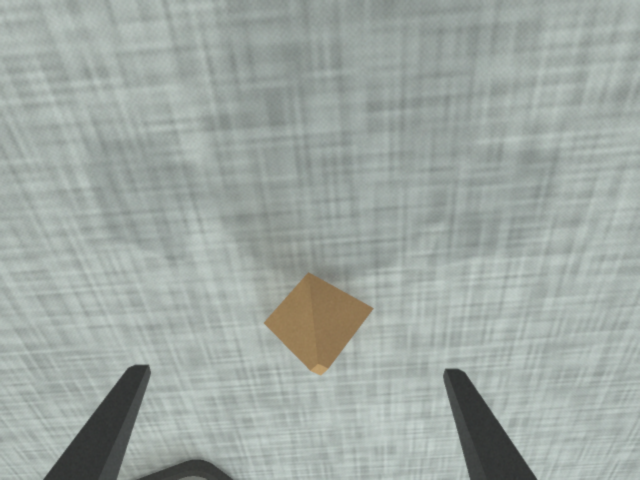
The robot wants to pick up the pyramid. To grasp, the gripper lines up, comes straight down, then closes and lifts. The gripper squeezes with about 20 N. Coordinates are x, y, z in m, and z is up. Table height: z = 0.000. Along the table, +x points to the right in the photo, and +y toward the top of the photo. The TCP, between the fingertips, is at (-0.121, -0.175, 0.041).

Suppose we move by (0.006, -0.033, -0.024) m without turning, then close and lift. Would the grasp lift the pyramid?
No

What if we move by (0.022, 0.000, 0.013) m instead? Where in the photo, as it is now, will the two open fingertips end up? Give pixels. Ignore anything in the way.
(221, 406) and (538, 409)

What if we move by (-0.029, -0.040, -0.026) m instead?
(115, 386) and (335, 388)

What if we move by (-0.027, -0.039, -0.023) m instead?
(118, 391) and (341, 394)

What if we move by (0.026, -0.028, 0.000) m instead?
(253, 425) and (511, 427)

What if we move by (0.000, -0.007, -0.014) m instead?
(168, 348) and (429, 351)

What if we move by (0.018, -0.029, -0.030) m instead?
(238, 353) and (458, 356)

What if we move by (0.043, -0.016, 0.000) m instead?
(305, 401) and (574, 403)
